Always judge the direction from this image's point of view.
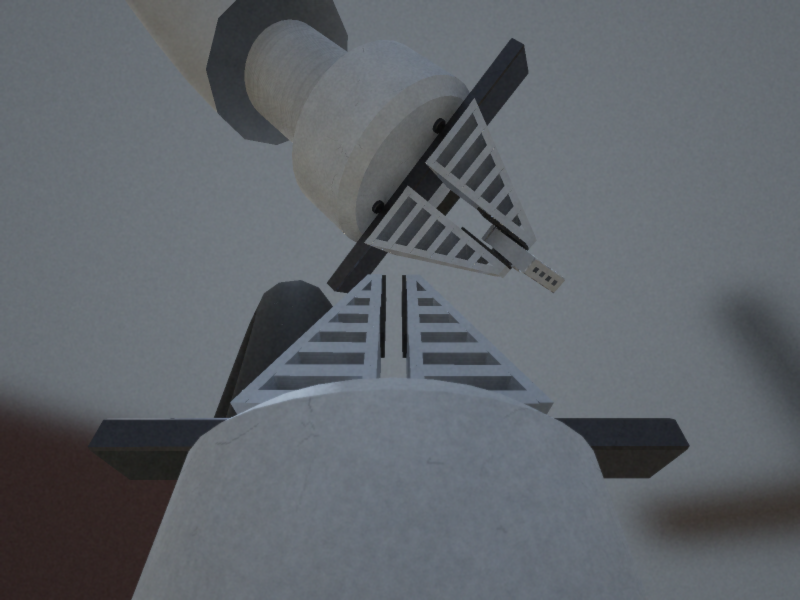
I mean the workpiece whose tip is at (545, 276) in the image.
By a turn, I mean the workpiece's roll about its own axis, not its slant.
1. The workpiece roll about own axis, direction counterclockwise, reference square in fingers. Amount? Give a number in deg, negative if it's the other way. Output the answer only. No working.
+5
